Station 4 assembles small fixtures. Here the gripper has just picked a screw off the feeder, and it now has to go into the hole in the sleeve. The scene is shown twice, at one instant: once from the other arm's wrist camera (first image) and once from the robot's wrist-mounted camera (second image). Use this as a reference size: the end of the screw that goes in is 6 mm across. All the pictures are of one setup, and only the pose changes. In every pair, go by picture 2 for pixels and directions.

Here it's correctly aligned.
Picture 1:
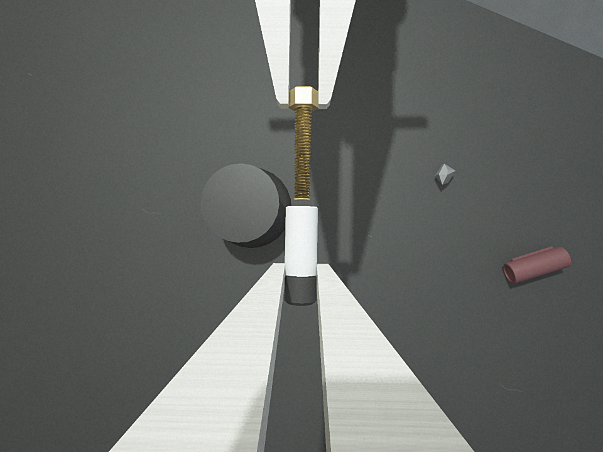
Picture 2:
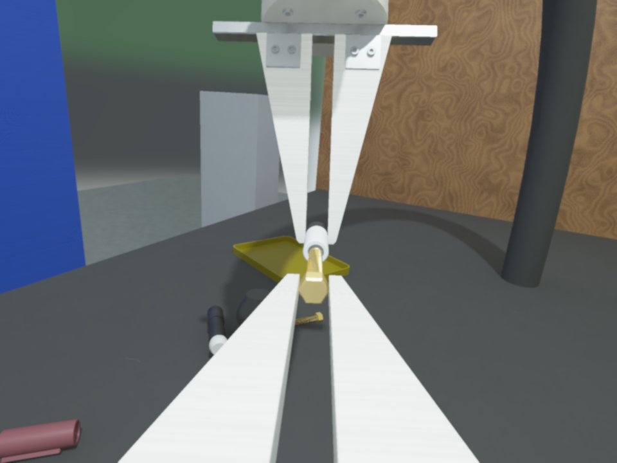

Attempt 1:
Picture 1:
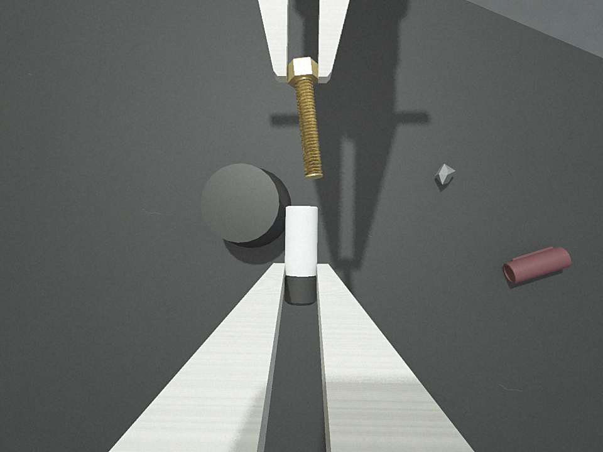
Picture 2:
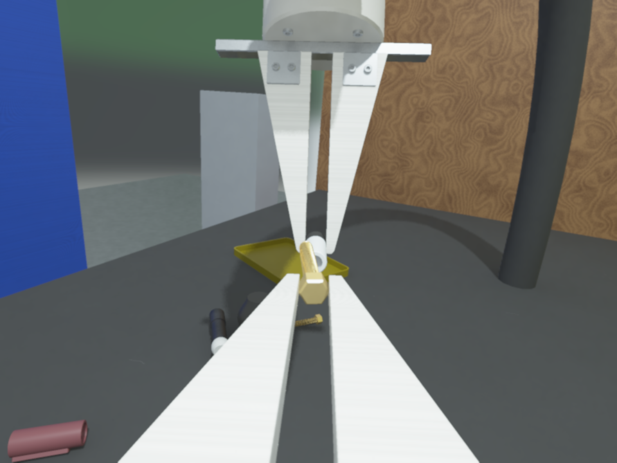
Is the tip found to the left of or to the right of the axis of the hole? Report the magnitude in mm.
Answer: Left, 4.5 mm
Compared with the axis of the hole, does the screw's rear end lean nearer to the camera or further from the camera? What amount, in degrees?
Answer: Further, 5 deg
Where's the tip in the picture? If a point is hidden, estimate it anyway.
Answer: (305, 247)
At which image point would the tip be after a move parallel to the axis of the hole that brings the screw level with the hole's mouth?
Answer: (306, 240)

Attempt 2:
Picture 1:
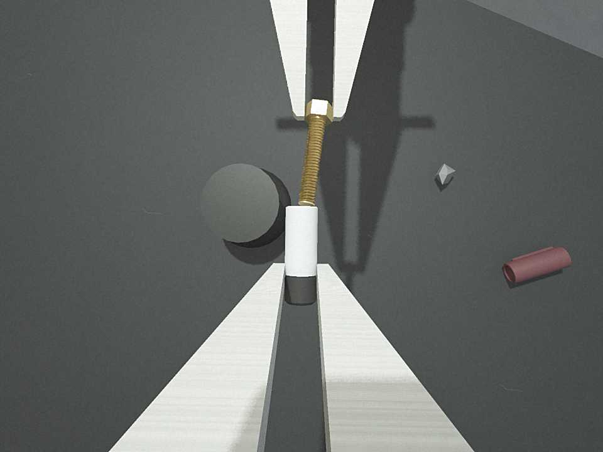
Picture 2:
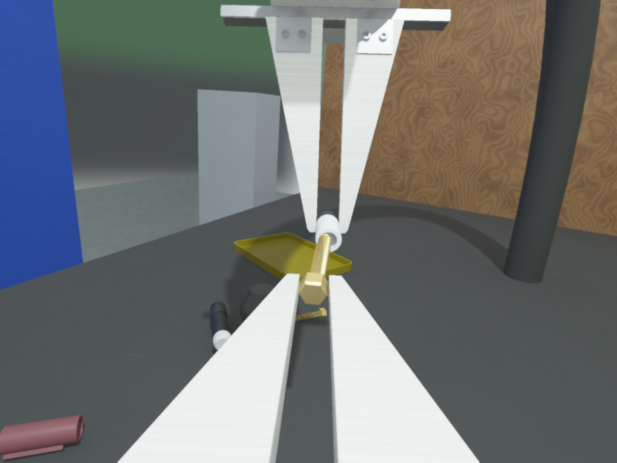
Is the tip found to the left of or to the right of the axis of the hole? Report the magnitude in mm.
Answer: Left, 1.5 mm
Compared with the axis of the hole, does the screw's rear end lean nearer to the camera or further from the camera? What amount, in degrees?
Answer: Further, 11 deg
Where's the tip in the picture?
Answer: (325, 240)
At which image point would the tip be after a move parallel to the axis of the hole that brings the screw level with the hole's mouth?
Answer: (324, 239)

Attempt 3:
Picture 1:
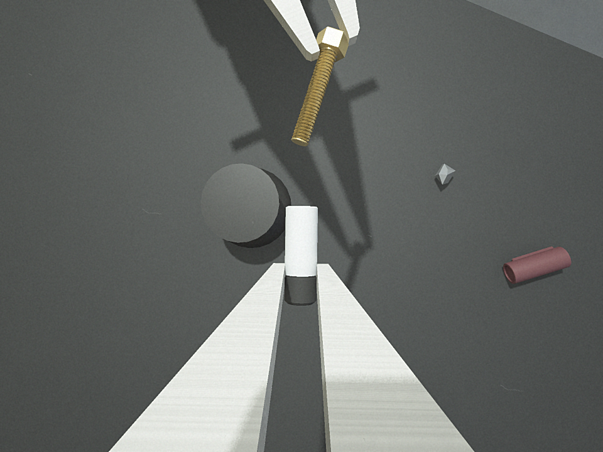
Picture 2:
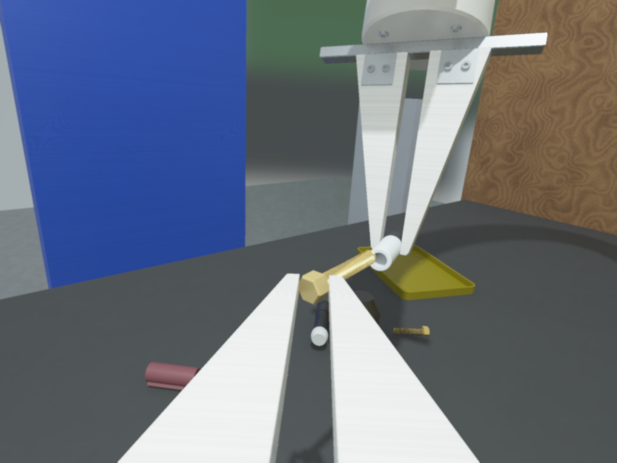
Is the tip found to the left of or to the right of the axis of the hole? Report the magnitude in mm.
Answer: Right, 1.3 mm
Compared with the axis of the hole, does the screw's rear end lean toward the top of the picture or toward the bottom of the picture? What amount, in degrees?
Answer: Down, 4 deg
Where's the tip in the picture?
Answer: (370, 256)
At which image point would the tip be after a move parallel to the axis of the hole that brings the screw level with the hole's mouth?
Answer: (383, 243)

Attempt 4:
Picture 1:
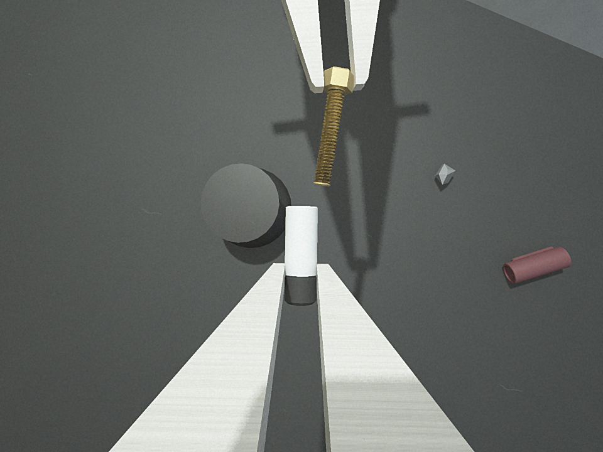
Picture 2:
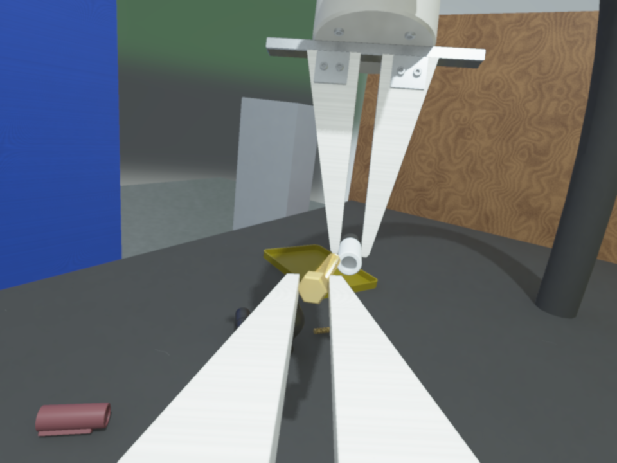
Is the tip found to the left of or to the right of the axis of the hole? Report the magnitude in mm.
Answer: Left, 6.7 mm
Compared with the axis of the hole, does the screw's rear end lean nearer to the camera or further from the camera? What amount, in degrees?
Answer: Nearer, 2 deg
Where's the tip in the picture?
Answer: (333, 259)
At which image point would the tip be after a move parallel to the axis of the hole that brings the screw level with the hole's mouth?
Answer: (335, 254)
